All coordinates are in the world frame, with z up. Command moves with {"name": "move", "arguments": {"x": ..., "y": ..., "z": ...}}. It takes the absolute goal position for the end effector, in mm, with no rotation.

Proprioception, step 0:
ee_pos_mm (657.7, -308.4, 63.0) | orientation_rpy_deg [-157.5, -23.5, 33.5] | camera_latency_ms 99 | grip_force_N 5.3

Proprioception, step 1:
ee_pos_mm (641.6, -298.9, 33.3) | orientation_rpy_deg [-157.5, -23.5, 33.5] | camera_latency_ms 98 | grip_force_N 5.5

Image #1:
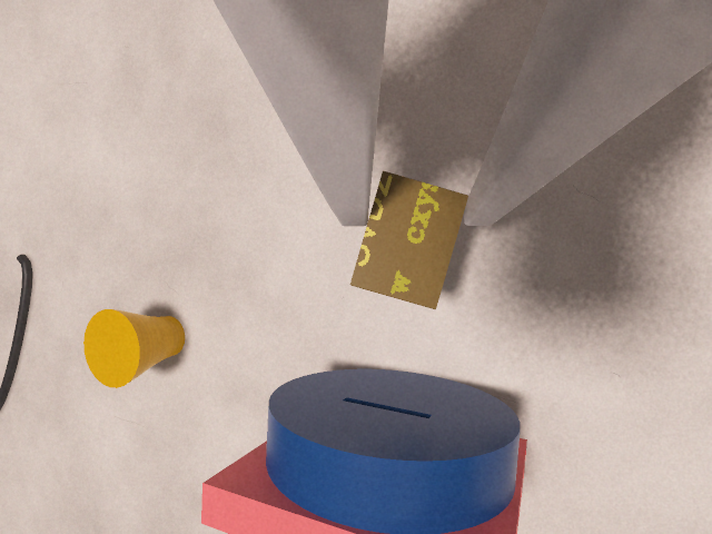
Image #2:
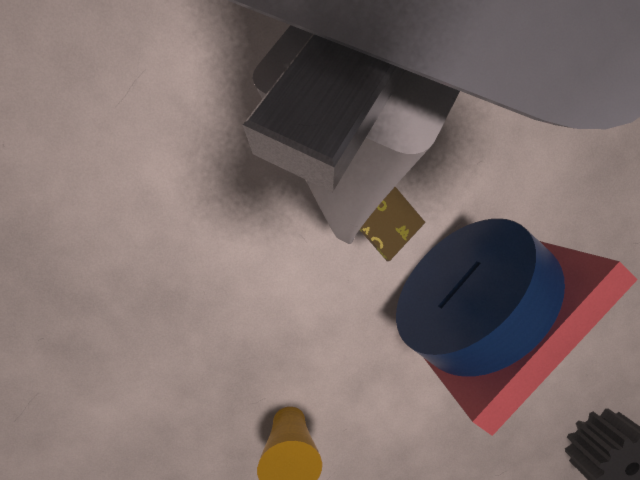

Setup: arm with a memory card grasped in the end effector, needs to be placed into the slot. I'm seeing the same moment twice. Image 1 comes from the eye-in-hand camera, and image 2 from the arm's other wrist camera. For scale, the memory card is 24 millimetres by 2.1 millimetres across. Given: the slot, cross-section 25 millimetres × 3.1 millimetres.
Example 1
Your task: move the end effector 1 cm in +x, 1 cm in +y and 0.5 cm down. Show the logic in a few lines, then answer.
Now at (641.6, -298.9, 33.3)
Move by (10.0, 10.0, -5.0)
x: 641.6 + 10.0 = 651.6
y: -298.9 + 10.0 = -288.9
z: 33.3 - 5.0 = 28.3
Answer: {"name": "move", "arguments": {"x": 651.6, "y": -288.9, "z": 28.3}}

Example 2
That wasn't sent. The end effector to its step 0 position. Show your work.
Now at (641.6, -298.9, 33.3)
Move by (16.1, -9.5, 29.7)
x: 641.6 + 16.1 = 657.7
y: -298.9 - 9.5 = -308.4
z: 33.3 + 29.7 = 63.0
Answer: {"name": "move", "arguments": {"x": 657.7, "y": -308.4, "z": 63.0}}
